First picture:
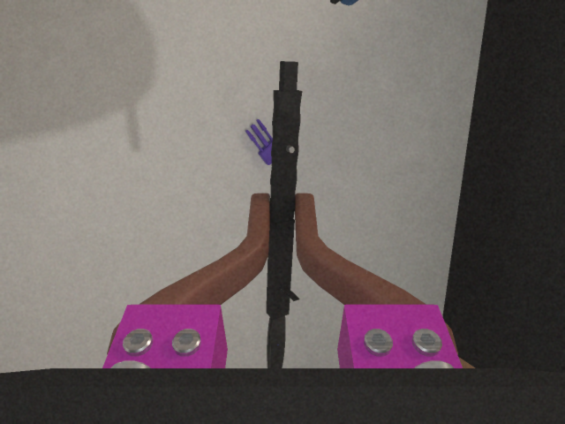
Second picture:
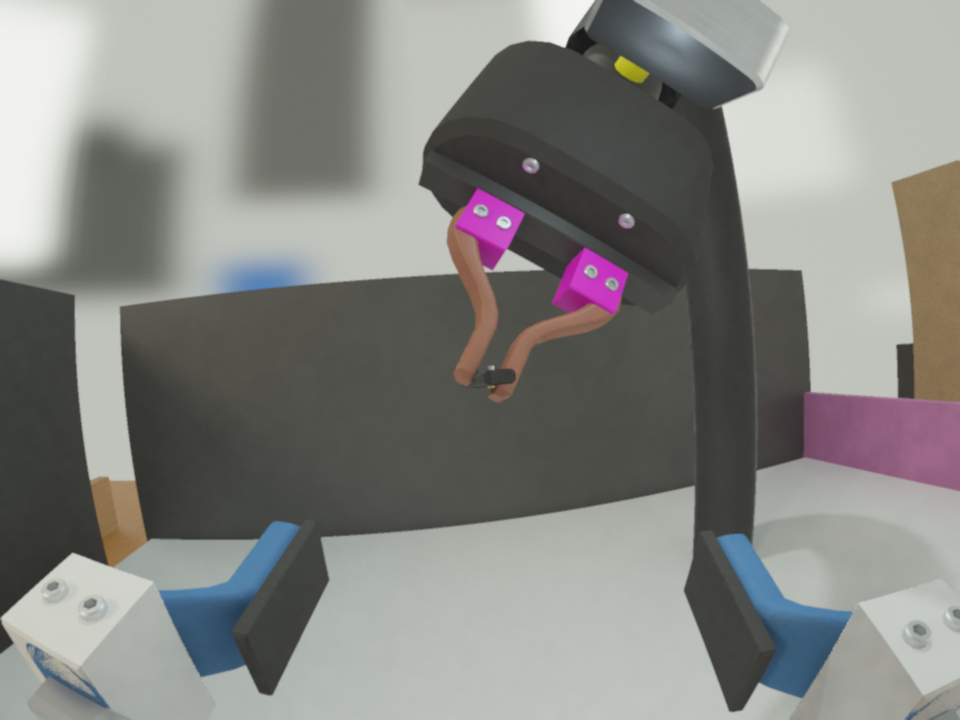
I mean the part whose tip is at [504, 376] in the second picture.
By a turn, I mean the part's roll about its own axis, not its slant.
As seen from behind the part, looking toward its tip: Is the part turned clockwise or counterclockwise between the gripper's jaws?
clockwise

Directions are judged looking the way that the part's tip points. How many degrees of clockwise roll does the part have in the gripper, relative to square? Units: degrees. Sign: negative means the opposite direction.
+32

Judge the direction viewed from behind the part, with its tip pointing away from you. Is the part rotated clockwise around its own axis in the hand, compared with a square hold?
yes
